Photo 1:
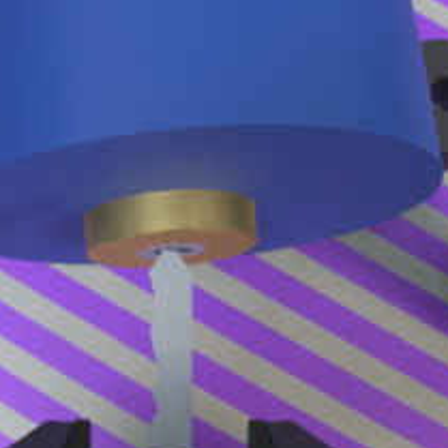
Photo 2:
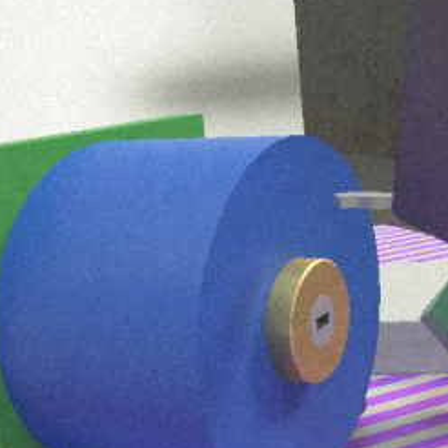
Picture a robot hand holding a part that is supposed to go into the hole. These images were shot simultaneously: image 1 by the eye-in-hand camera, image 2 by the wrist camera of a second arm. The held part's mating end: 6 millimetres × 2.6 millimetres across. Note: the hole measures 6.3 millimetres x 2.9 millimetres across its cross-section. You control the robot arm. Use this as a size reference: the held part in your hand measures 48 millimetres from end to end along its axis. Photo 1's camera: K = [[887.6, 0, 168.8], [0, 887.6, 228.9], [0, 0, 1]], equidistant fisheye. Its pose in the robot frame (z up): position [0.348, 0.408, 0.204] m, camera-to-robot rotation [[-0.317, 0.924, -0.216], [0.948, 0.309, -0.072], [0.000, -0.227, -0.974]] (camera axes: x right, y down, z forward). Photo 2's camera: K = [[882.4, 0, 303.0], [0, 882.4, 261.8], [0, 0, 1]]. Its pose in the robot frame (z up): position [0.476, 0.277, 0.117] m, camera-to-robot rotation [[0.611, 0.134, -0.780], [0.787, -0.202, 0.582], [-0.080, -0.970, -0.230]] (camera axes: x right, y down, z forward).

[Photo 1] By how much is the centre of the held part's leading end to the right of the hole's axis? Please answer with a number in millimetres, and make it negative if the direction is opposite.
-0.5
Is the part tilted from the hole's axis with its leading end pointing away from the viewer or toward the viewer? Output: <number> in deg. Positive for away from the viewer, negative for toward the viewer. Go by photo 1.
0
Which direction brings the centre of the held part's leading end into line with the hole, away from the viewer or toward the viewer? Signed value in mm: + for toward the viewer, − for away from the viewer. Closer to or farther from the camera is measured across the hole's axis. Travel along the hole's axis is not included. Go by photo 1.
-29.3
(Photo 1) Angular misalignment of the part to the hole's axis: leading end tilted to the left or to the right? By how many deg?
Right, 5°
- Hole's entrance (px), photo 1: [172, 251]
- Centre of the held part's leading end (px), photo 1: [169, 253]
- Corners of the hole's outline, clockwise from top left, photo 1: [154, 251], [190, 248], [190, 251], [154, 254]
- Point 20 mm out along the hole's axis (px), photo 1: [182, 367]
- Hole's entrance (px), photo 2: [322, 321]
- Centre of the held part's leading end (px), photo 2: [335, 199]
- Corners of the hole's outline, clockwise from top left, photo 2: [315, 319], [328, 311], [329, 323], [316, 331]
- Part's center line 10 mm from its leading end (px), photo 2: [374, 200]
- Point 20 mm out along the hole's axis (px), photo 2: [401, 328]
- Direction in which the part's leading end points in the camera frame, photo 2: [-0.83, -0.06, 0.56]
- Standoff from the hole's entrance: 6.3 mm
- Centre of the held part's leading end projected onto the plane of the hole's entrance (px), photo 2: [310, 199]
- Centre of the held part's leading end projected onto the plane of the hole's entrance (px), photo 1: [165, 208]
